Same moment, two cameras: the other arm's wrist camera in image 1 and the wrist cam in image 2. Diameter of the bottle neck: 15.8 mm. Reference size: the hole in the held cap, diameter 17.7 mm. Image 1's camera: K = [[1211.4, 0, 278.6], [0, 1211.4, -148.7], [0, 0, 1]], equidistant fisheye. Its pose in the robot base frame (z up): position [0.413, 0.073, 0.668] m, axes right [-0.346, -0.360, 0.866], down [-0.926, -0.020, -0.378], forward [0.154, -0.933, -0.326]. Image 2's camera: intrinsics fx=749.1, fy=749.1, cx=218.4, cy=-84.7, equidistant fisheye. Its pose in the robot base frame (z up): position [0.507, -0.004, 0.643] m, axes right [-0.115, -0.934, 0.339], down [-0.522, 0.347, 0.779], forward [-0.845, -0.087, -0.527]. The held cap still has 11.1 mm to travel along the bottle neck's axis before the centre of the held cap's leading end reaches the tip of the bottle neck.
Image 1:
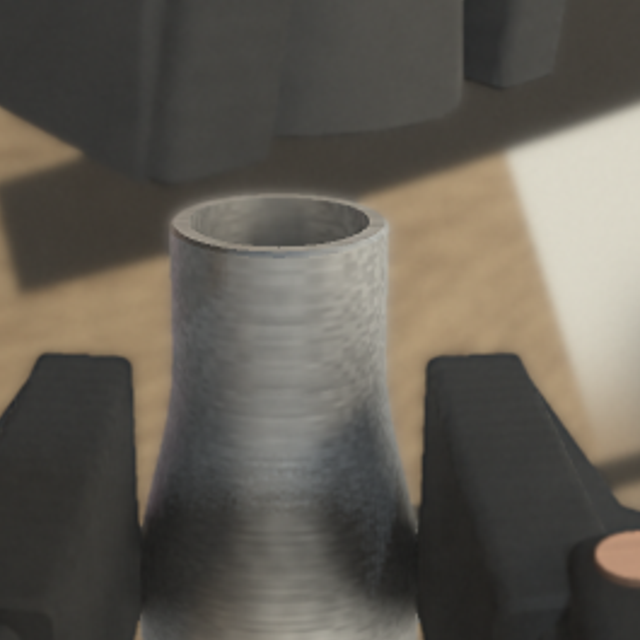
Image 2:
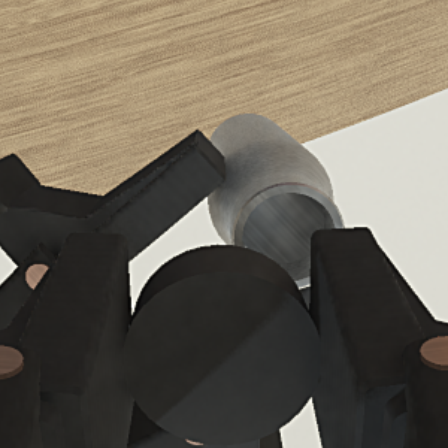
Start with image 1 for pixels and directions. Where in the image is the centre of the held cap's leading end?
(279, 102)
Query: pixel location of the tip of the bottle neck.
(279, 220)
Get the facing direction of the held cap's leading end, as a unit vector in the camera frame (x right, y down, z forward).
[0.00, 1.00, -0.02]
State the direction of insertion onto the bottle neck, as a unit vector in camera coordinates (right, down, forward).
[0.00, 1.00, -0.02]
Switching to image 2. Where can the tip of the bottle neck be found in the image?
(289, 237)
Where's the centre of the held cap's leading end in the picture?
(220, 324)
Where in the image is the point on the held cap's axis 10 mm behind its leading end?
(222, 353)
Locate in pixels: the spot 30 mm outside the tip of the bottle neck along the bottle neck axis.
(322, 304)
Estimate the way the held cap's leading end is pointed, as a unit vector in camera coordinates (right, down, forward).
[-0.02, 0.20, 0.98]
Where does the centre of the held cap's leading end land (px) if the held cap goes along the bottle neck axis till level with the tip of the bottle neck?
(218, 298)
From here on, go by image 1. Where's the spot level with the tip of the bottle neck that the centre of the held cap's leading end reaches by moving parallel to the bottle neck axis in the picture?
(279, 278)
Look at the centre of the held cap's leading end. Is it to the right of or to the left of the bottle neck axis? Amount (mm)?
0.0 mm
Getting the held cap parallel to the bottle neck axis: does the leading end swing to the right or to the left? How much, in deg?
0 degrees
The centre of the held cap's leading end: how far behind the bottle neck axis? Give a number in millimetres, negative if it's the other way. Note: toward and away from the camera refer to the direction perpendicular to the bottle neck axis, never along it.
-13.1
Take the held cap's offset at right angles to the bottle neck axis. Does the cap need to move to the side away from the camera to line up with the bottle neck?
Yes
